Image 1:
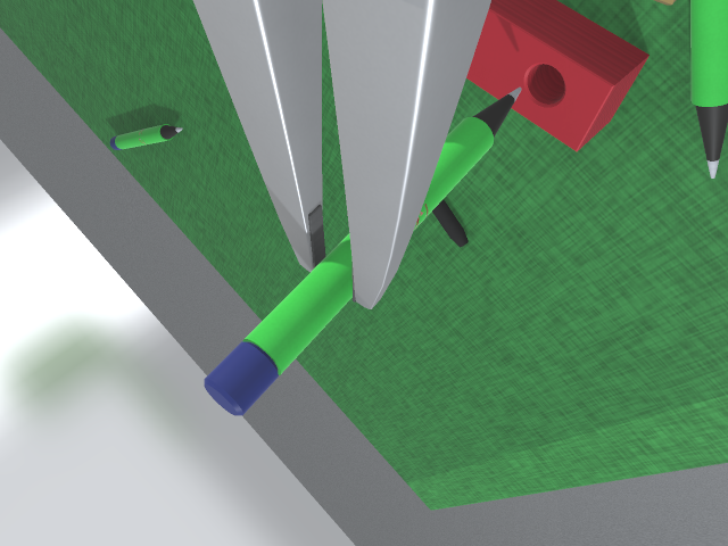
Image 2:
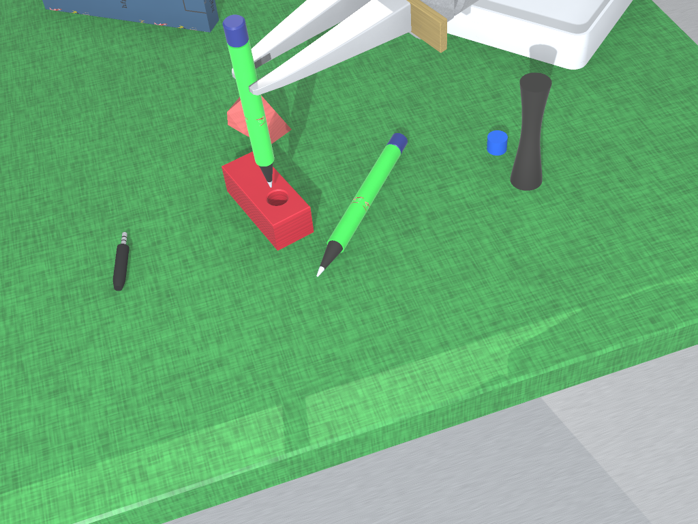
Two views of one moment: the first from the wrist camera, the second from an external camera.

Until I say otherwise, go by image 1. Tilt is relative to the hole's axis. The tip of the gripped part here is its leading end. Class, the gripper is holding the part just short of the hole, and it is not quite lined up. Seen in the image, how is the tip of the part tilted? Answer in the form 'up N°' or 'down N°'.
up 6°
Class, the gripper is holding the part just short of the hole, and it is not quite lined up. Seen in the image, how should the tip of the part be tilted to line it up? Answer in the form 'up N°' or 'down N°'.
down 6°
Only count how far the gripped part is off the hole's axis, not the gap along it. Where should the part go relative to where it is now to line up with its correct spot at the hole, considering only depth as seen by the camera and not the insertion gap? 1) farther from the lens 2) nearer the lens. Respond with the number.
2
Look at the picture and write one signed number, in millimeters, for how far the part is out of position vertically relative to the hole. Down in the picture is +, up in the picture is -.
-4.2 mm
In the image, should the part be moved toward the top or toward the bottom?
Bottom
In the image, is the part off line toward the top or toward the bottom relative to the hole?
Toward the top
